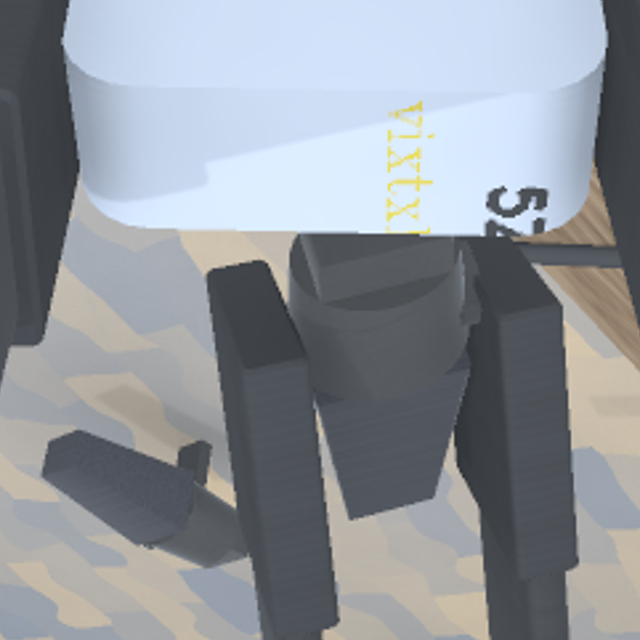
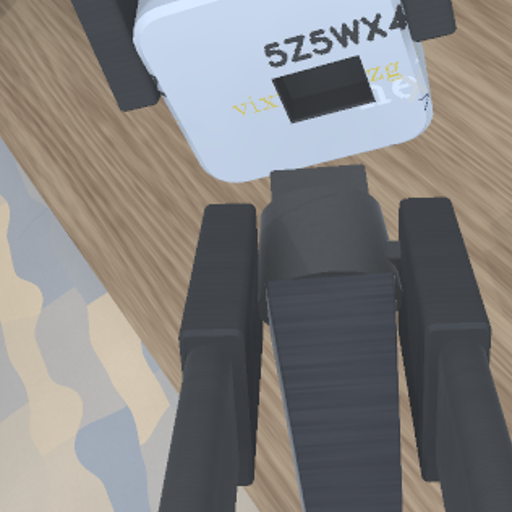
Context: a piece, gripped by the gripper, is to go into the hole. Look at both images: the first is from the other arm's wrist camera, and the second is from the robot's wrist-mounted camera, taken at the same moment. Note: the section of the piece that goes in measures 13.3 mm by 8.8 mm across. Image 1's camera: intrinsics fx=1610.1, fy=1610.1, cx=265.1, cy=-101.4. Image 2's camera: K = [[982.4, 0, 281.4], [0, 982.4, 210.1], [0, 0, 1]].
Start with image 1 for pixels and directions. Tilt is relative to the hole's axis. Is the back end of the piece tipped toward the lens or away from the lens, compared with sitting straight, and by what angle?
Away from the lens, 6.7°

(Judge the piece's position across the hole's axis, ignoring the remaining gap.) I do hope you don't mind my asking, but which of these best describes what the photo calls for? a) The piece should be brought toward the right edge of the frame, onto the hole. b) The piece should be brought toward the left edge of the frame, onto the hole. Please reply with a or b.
a

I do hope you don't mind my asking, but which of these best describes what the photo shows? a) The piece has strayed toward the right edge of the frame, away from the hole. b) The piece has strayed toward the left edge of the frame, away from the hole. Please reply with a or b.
b
